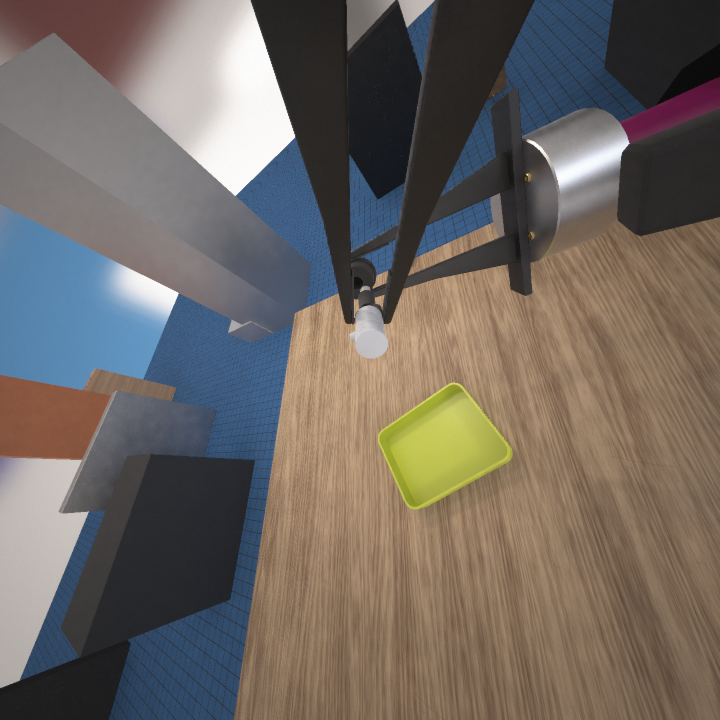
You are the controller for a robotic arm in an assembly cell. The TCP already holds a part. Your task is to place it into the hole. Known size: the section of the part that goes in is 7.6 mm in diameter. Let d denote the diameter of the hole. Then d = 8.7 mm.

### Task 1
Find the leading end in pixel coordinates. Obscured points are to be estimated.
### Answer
[365, 290]
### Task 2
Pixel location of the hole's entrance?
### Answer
[356, 283]
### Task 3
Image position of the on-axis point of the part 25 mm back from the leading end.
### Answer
[367, 303]
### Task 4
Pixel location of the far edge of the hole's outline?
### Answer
[355, 289]
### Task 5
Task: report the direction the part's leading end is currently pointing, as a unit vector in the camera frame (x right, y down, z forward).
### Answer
[-0.01, -0.52, 0.85]
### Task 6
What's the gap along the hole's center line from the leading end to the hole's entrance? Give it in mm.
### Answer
1 mm
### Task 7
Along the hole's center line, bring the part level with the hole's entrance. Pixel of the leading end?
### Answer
[365, 290]
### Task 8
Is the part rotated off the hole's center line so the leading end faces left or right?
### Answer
left
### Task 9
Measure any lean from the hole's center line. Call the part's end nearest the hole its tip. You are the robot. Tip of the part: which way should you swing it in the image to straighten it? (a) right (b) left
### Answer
a
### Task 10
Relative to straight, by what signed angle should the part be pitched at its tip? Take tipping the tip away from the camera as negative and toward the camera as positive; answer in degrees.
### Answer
+2°
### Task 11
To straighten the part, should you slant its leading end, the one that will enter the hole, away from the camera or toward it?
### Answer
toward
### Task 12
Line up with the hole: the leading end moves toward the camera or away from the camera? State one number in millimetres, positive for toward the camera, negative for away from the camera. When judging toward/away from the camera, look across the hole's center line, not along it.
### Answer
3
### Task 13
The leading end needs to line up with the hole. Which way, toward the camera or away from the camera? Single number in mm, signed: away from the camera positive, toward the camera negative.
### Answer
-3
